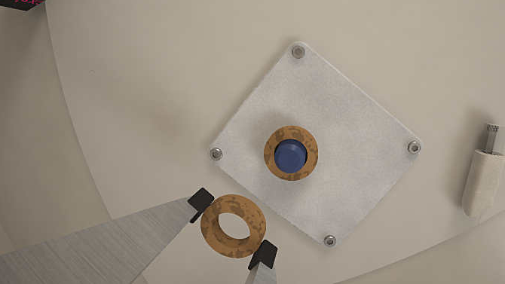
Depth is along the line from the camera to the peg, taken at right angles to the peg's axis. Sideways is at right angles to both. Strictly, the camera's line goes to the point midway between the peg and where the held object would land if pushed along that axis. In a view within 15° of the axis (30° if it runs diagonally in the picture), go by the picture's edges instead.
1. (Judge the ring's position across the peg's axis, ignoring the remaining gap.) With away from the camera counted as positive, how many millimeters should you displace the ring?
-30 mm
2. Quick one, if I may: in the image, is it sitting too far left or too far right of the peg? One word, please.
left
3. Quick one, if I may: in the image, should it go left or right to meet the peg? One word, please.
right
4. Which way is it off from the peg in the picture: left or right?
Left
